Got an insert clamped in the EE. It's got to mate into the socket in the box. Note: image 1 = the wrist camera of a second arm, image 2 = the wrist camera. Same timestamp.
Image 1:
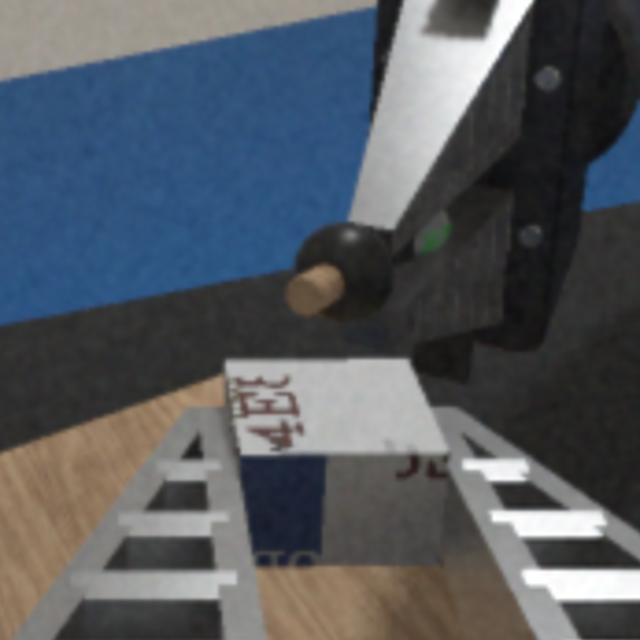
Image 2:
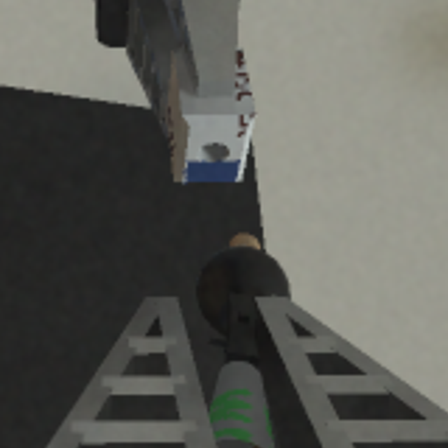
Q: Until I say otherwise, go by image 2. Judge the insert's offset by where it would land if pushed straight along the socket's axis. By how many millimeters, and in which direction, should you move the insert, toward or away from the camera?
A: 1 mm away from the camera
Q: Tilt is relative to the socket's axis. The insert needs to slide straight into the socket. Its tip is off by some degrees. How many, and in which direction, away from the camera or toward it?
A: 33 degrees, away from the camera.
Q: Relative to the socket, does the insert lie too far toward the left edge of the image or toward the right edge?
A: It lies too far toward the right edge.
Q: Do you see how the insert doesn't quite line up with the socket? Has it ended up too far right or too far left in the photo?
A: It's ended up too far right.
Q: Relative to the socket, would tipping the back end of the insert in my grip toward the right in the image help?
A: Yes
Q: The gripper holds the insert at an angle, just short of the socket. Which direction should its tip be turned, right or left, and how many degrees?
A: Left, 6 degrees
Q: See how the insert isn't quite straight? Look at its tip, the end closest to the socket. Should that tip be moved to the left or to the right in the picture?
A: Left
